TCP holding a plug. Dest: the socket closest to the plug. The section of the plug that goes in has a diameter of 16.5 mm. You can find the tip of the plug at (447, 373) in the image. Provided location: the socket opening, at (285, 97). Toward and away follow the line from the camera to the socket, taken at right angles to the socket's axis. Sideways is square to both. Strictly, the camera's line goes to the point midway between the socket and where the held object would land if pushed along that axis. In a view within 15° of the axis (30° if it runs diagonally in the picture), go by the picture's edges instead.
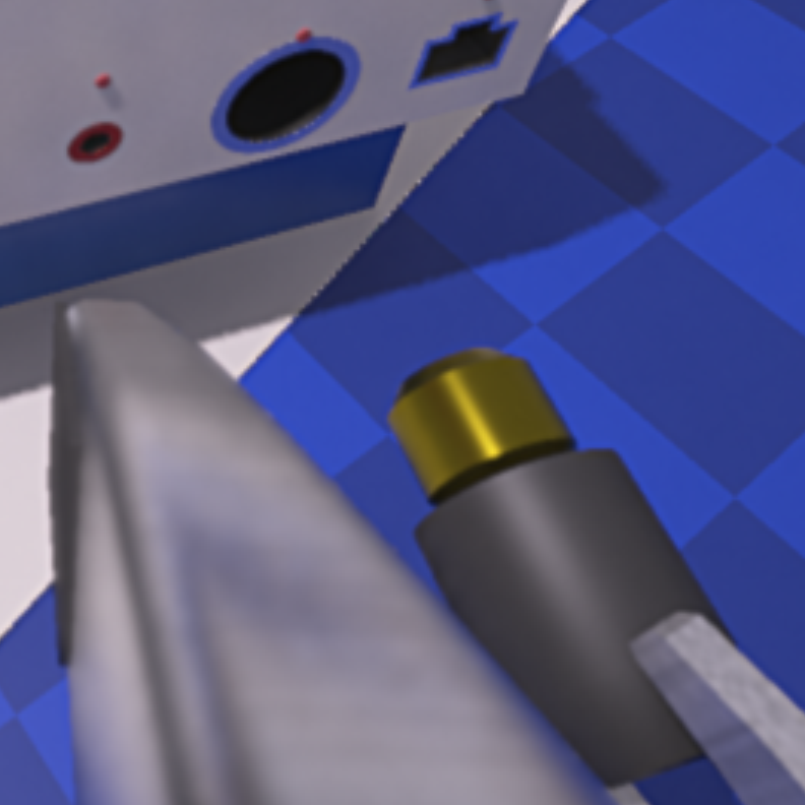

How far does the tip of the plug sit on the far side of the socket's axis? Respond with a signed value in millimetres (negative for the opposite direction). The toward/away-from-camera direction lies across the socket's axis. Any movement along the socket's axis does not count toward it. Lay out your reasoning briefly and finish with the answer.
Tip at (447, 373), socket at (285, 97)
Gap along the axis ≈ 38.8 mm
Pushed straight in, it lands at (279, 122)
Its miss has a component of 18.3 px away from the camera
Scale that way ≈ 4.2 px/mm
Offset = 18.3 / 4.2 = 4.4 mm
Final answer: 4.4
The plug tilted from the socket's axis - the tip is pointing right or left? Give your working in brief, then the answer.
Tip at (447, 373)
30 mm back along its center line: (606, 663)
If it were straight, that would be at (631, 650)
The difference has a component of 28.5 px left
At about 10.84 px/mm, that's 28.5 / 10.84 = 2.6 mm
Its tail end leans asin(2.6 / 30) = 5° that way, so its tip points right
Final answer: right
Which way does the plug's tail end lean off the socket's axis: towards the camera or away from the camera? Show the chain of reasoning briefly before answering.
Tip at (447, 373)
30 mm back along its center line: (606, 663)
If it were straight, that would be at (631, 650)
The difference has a component of 2.2 px away from the camera
At about 1.85 px/mm, that's 2.2 / 1.85 = 1.2 mm
Its tail end leans asin(1.2 / 30) = 2° that way, so its tip points towards the camera
Final answer: away
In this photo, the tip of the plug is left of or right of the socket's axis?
left
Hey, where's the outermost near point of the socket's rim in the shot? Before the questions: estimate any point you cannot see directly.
(264, 65)
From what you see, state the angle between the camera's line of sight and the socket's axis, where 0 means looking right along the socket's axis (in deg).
57 degrees
